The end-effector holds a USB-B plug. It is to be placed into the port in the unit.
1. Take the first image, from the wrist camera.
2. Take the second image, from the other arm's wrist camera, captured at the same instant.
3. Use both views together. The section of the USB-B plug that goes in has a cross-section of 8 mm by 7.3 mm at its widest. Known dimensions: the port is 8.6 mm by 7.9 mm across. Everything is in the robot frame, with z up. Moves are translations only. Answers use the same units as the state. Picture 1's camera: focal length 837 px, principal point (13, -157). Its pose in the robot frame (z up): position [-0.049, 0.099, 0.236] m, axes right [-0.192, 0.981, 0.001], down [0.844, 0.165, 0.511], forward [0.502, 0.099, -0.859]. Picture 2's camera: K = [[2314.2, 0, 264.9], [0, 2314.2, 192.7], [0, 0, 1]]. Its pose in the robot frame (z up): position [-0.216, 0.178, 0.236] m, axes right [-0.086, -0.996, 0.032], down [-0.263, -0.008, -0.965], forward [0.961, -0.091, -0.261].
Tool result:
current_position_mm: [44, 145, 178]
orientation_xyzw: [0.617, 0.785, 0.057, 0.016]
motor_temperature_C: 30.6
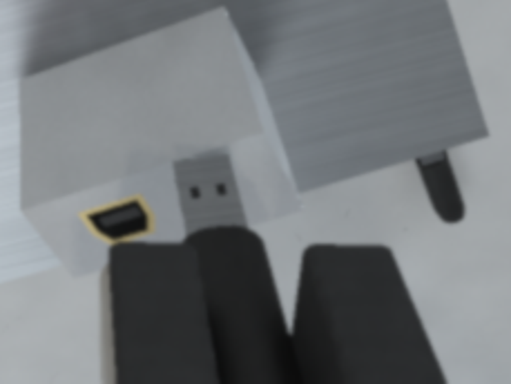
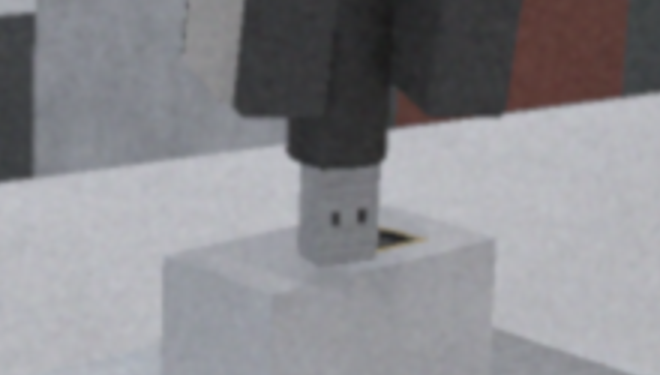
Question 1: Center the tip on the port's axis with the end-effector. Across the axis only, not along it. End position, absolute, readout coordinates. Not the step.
[61, 138, 178]
